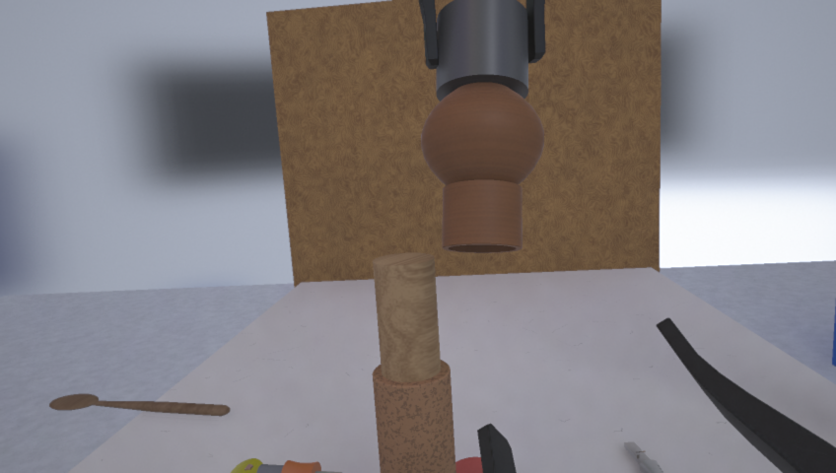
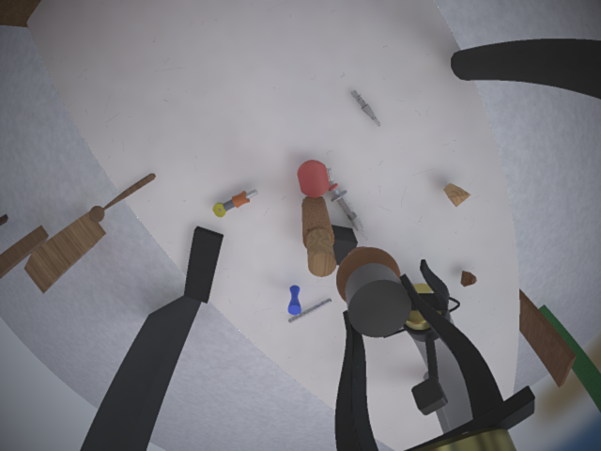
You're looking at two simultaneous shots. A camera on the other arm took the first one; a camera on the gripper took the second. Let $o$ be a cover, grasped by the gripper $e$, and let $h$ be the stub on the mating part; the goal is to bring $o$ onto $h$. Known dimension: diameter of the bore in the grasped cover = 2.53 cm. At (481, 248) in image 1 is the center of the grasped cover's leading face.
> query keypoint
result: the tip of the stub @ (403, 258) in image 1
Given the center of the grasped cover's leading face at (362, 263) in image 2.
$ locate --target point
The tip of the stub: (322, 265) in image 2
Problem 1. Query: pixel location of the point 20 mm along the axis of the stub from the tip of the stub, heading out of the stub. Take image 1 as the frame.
(400, 209)
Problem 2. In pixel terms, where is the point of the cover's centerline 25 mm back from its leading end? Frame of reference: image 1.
(481, 183)
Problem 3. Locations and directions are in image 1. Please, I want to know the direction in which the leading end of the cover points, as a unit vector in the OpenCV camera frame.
[-0.02, 0.99, -0.14]
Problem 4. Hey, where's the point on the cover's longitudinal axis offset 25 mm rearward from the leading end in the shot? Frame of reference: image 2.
(365, 272)
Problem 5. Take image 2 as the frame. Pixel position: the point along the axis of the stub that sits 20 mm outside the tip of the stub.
(324, 278)
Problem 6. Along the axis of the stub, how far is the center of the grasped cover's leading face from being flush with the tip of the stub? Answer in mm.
5 mm
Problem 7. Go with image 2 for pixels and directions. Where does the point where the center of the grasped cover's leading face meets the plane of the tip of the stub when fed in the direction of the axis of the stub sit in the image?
(360, 260)
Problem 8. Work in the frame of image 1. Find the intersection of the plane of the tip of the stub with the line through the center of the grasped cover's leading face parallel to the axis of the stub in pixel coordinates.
(482, 262)
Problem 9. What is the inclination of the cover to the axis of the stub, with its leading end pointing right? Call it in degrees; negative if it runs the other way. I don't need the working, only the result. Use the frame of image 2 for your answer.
2
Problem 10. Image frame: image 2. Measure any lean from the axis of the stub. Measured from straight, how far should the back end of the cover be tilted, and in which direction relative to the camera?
17°, away from the camera
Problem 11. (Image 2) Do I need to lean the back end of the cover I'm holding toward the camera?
No.
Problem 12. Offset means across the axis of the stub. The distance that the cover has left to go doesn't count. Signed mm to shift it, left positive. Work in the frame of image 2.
34 mm
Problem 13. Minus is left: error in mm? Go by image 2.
34 mm
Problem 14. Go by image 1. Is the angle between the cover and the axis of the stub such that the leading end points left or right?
left
